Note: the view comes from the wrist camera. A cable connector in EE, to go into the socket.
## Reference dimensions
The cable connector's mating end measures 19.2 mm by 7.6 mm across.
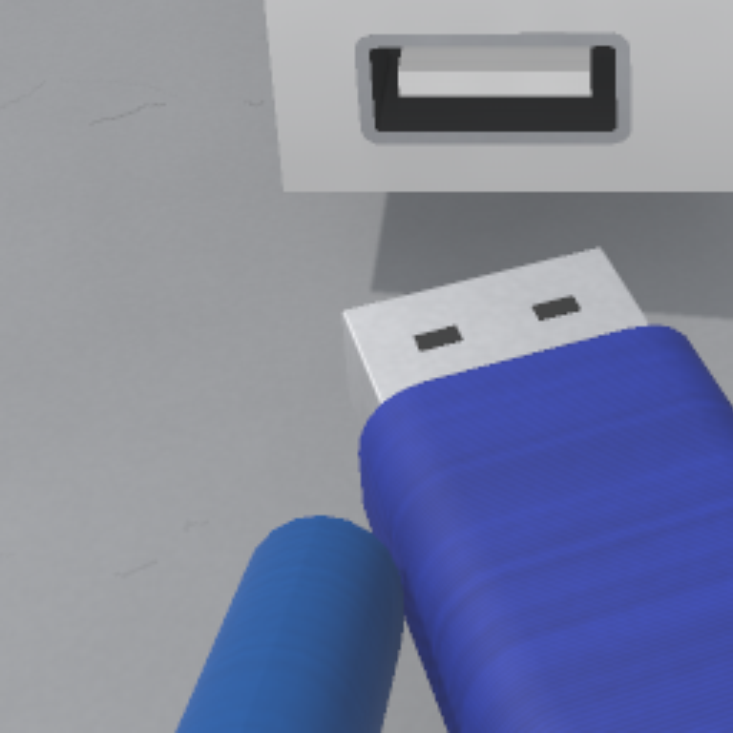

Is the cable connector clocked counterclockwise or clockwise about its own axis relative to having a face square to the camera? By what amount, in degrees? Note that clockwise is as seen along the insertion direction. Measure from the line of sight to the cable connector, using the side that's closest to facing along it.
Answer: 19° clockwise
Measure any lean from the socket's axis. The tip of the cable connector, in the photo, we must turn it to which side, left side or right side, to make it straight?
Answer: right
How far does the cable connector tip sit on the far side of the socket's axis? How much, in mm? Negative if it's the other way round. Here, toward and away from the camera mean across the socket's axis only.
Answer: 5.6
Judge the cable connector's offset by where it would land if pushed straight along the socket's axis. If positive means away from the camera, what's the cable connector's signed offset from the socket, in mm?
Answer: +5.6 mm
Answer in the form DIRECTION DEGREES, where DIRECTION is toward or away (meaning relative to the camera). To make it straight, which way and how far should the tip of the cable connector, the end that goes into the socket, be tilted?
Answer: toward 3
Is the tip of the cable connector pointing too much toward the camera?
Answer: No
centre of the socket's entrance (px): (493, 89)
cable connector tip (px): (475, 320)
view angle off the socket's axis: 33°
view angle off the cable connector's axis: 42°
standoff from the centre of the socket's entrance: 20.8 mm
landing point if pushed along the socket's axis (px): (490, 148)
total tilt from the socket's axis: 22°
